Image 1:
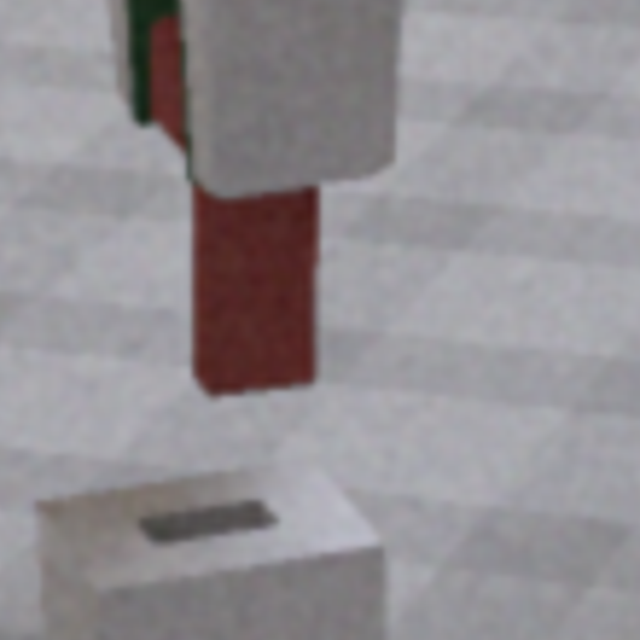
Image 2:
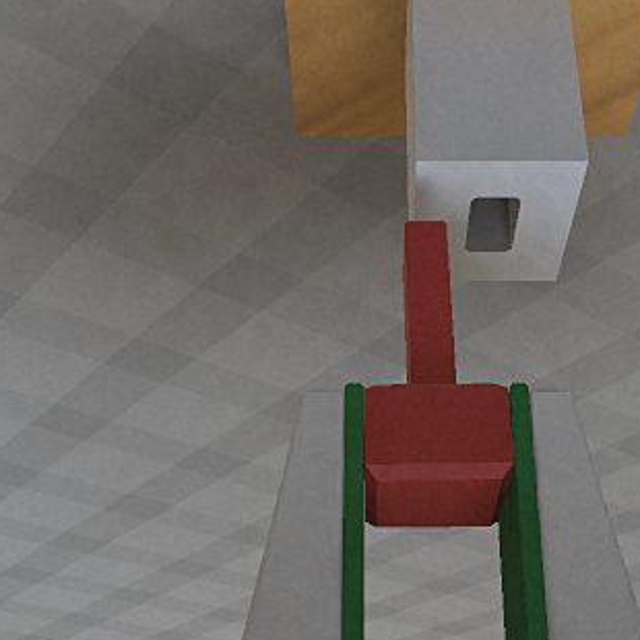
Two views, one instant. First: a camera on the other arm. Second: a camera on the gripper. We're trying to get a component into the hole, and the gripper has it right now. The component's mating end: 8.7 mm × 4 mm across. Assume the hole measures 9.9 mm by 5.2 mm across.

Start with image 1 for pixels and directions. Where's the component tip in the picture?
(255, 384)
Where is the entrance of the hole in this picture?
(207, 522)
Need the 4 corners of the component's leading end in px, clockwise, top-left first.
(198, 383), (298, 370), (311, 386), (211, 398)
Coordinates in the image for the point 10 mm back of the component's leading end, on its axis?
(255, 259)
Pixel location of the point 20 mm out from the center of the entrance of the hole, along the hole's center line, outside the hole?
(197, 267)
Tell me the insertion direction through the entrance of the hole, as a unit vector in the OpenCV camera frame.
[0.05, 0.90, 0.42]
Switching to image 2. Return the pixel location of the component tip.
(423, 244)
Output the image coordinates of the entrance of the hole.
(492, 225)
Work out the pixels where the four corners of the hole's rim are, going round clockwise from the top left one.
(471, 197), (521, 197), (511, 252), (464, 252)
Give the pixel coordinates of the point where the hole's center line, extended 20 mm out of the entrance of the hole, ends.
(503, 392)
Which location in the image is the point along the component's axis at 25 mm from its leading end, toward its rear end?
(435, 476)
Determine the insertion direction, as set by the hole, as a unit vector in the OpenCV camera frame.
[0.00, -0.87, 0.49]
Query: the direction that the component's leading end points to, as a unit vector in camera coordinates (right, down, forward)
[-0.01, -0.86, 0.52]
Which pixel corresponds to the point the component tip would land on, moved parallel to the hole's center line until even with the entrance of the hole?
(422, 188)
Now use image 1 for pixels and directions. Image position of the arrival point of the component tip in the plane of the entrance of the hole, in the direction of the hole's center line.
(258, 470)
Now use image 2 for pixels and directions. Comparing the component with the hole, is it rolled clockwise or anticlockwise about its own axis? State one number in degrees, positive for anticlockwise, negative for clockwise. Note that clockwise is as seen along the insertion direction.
0.0
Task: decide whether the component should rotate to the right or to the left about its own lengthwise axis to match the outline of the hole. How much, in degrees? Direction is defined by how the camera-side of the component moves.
0.0°
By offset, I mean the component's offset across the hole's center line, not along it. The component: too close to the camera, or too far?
Too close
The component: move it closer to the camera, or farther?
Farther
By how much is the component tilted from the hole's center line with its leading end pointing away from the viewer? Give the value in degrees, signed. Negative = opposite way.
1.7
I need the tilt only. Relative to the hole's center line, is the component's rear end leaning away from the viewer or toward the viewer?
Toward
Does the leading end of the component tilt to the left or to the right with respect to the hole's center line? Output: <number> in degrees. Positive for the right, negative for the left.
-1.0
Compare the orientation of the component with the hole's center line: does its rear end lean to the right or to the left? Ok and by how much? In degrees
Right, 1.0°
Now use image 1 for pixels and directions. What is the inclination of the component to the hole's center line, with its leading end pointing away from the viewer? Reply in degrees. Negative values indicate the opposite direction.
0.3
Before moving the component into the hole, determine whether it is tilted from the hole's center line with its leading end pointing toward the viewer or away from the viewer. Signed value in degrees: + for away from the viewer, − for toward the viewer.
0.3
